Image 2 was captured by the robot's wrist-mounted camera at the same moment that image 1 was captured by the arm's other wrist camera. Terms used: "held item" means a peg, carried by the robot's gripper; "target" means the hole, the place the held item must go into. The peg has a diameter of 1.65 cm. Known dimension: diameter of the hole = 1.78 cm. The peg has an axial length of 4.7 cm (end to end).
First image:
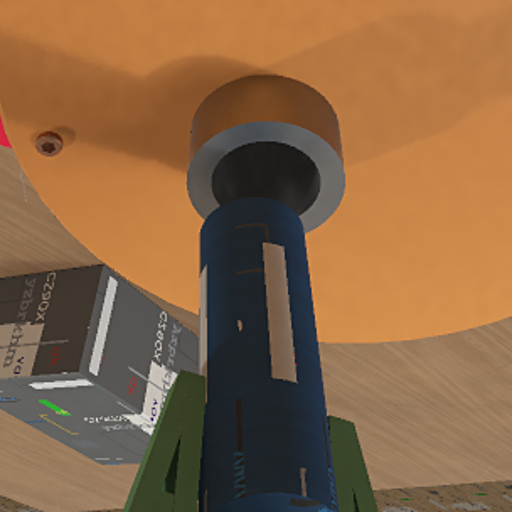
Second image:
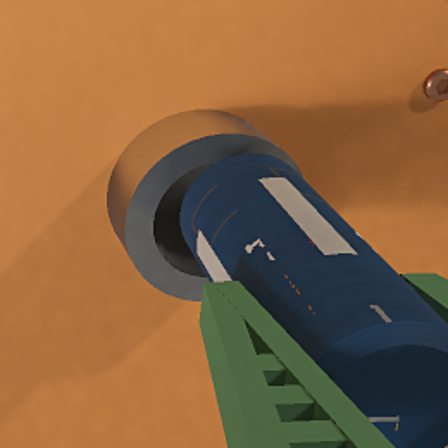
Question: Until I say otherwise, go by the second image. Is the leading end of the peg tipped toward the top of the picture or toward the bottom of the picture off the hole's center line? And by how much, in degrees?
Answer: 1° up

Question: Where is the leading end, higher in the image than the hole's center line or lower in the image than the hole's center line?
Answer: Higher

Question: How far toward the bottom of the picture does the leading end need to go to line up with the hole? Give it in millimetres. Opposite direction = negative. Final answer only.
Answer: 4.4

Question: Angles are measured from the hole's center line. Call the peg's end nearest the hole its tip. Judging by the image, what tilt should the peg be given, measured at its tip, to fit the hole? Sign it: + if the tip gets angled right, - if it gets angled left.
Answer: -3°

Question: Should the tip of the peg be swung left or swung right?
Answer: It should be swung left.
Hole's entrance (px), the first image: [266, 183]
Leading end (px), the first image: [251, 228]
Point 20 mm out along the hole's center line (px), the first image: [267, 286]
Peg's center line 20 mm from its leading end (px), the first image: [258, 341]
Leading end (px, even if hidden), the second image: [239, 207]
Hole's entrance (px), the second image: [216, 220]
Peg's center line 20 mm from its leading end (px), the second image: [291, 274]
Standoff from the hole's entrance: 5.8 mm
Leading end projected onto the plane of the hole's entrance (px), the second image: [225, 191]
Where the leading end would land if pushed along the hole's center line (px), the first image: [251, 201]

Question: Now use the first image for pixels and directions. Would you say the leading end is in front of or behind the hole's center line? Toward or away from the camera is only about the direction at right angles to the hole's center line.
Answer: Behind

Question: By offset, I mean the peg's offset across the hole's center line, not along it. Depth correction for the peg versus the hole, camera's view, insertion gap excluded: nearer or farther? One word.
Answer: nearer
